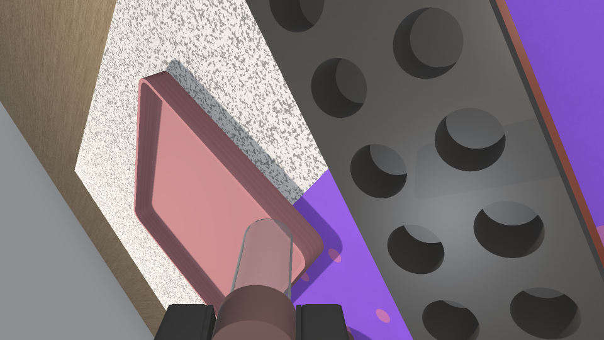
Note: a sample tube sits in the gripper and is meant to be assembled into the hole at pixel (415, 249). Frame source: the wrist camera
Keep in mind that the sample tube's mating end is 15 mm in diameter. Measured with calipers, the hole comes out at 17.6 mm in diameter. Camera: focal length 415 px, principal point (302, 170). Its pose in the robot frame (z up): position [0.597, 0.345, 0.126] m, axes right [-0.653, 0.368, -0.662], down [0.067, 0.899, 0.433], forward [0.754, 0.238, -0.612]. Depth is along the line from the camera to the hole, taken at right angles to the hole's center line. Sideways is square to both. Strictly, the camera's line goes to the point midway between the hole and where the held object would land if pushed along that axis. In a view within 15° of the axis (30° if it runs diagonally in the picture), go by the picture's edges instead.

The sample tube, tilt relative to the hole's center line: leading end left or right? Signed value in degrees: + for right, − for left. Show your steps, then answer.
Leading end at (268, 238)
30 mm back along its center line: (259, 306)
If it were straight, that would be at (205, 298)
The difference has a component of 48.1 px right
At about 4.11 px/mm, that's 48.1 / 4.11 = 11.7 mm
Its back end leans asin(11.7 / 30) = 23° that way, so its leading end points left
Answer: -23
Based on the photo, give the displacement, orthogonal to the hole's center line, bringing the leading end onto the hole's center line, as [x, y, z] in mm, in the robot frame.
[-33.8, 20.0, -10.0]
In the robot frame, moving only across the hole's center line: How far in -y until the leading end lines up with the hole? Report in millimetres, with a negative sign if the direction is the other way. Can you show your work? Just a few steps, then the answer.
Move right ≈ 37.9 mm, along [-0.62, 0.77, -0.17]
Move away from the camera ≈ -14.4 mm, along [0.73, 0.64, 0.26]
y: 37.9 × 0.77 + -14.4 × 0.64 = 20.0 mm
Answer: -20.0
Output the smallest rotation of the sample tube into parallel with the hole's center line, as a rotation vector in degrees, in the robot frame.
[9, 25, 4]
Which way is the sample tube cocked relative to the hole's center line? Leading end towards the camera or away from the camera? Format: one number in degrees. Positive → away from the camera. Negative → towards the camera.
14
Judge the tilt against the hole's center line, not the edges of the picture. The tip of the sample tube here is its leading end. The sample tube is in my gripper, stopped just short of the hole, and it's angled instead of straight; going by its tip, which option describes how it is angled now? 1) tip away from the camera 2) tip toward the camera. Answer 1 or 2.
1
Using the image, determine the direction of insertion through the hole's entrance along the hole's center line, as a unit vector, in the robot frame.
[0.30, 0.04, -0.95]
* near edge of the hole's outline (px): (431, 231)
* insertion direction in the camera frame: [0.45, -0.36, 0.82]
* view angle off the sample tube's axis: 32 deg
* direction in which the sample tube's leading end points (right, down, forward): [0.00, -0.39, 0.92]
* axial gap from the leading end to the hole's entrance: 20.8 mm
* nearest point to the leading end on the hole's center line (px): (397, 289)
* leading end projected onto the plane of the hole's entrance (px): (299, 208)
